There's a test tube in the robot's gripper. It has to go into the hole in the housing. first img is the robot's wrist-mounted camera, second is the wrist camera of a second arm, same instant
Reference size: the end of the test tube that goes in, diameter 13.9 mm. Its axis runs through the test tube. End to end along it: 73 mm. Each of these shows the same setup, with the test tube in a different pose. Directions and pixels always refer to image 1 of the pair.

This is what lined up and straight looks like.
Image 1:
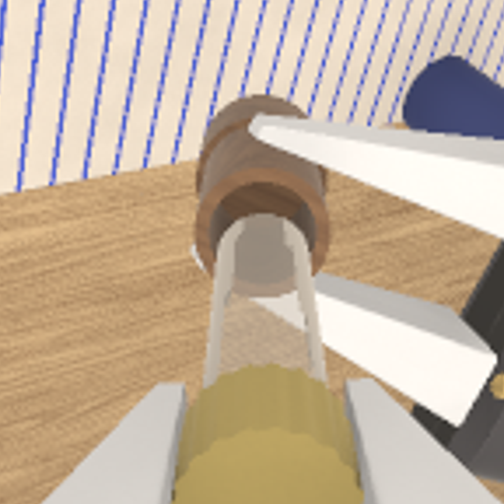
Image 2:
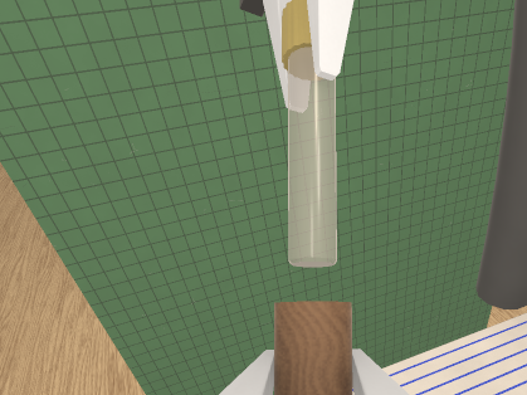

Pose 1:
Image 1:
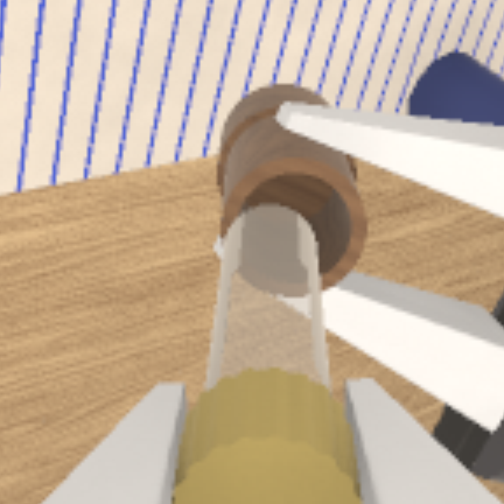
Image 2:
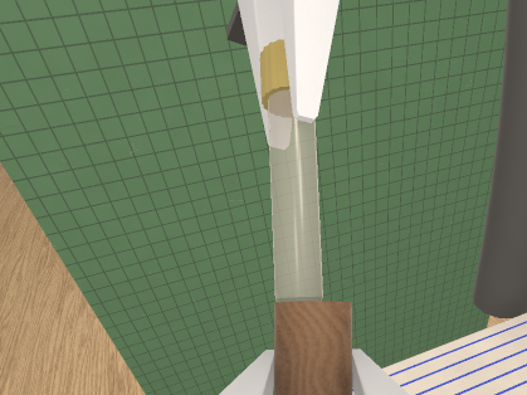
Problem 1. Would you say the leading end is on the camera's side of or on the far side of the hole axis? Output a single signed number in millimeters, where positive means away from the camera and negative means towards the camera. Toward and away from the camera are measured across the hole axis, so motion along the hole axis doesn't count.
2
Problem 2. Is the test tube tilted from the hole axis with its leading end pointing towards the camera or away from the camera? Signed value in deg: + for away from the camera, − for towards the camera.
-2
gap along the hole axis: 0 mm

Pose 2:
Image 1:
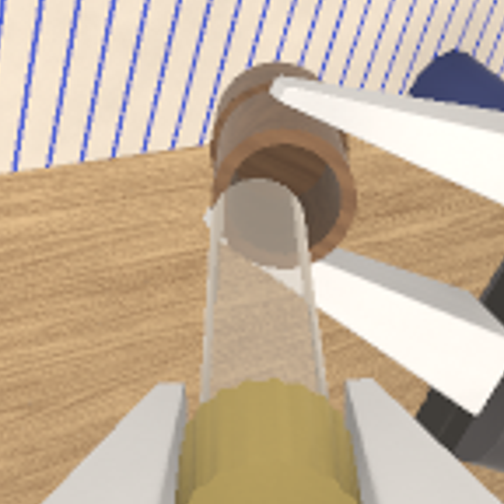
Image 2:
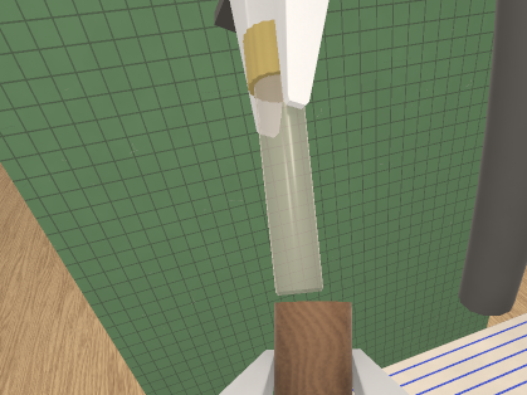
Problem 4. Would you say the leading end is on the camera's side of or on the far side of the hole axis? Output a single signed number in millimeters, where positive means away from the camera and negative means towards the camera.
2
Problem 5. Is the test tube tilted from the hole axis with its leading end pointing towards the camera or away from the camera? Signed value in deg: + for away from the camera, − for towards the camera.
-7
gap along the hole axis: 3 mm

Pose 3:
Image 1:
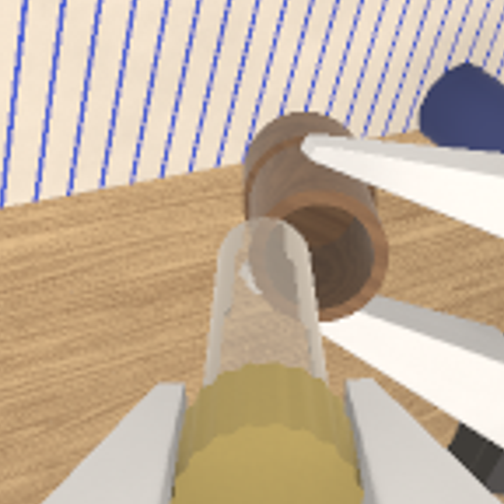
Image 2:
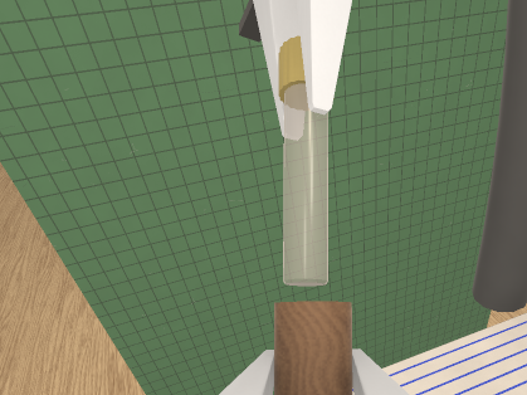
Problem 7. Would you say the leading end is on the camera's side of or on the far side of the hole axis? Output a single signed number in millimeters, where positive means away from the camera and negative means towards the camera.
-3
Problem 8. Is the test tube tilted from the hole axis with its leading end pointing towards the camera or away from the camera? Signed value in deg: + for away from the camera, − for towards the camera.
1
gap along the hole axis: 6 mm

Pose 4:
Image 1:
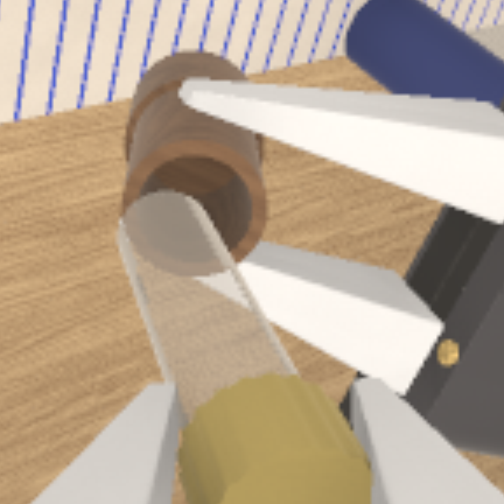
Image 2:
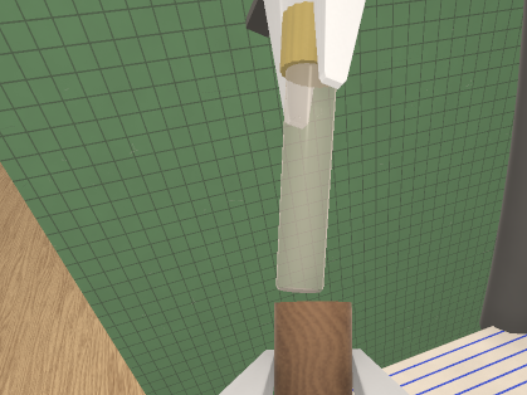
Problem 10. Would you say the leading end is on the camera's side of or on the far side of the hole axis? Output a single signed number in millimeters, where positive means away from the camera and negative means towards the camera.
2
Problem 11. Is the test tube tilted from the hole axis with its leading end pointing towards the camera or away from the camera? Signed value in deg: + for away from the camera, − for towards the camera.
0
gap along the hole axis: 4 mm

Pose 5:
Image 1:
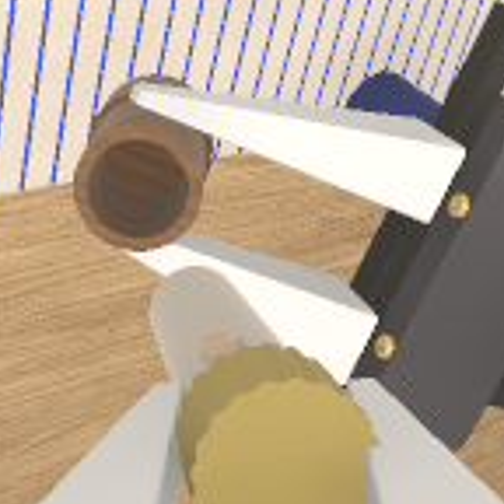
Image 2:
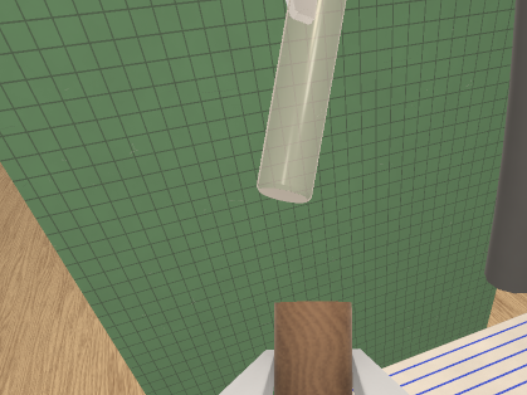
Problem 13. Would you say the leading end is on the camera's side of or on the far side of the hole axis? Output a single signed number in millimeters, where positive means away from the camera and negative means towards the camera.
11
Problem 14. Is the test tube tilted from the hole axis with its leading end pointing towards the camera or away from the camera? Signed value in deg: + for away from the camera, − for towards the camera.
9
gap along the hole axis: 26 mm
